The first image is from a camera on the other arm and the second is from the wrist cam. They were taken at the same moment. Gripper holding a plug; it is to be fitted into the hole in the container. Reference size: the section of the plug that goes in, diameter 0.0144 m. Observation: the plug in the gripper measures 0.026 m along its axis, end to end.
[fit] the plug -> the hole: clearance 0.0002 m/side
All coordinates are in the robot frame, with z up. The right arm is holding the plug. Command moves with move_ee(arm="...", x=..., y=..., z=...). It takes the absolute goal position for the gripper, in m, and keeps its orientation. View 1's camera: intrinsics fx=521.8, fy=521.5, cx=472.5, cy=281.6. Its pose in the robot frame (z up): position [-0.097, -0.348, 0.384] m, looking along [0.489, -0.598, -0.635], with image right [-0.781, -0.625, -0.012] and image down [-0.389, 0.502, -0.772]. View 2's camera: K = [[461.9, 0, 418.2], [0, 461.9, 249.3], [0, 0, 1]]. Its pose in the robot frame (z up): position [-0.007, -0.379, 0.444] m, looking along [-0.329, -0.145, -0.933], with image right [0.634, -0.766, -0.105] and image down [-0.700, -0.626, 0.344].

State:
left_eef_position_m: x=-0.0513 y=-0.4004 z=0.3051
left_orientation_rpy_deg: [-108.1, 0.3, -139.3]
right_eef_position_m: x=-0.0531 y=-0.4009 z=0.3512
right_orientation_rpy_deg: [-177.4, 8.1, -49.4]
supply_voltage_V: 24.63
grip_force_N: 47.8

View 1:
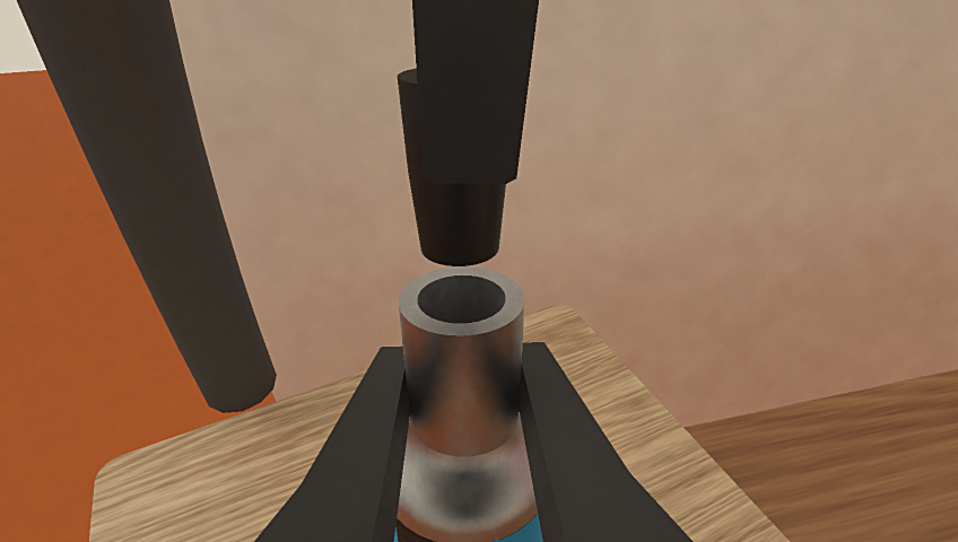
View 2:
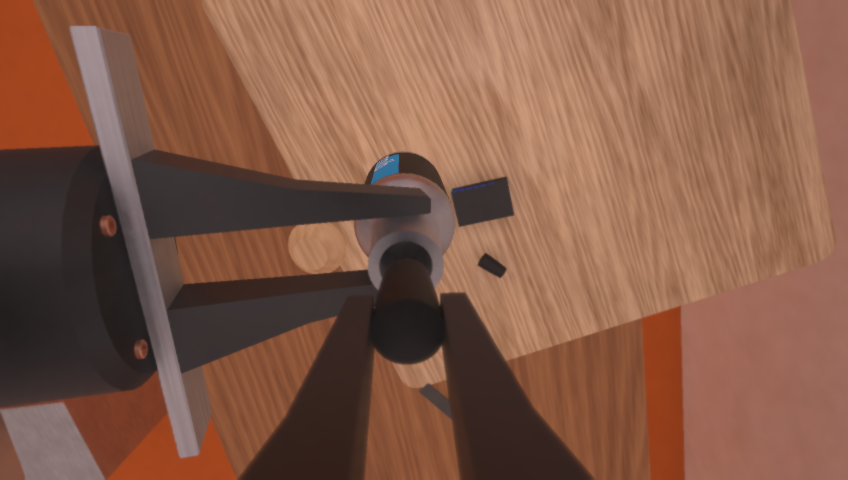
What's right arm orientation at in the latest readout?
[-177.4, 8.1, -49.4]
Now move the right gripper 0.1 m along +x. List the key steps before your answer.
Now at x=-0.0531 y=-0.4009 z=0.3512
Move by x=0.1000 y=0.0000 z=0.0000
x: -0.0531 + 0.1000 = 0.0469
y: -0.4009 + 0.0000 = -0.4009
z: 0.3512 + 0.0000 = 0.3512
Final answer: move_ee(arm="right", x=0.0469, y=-0.4009, z=0.3512)
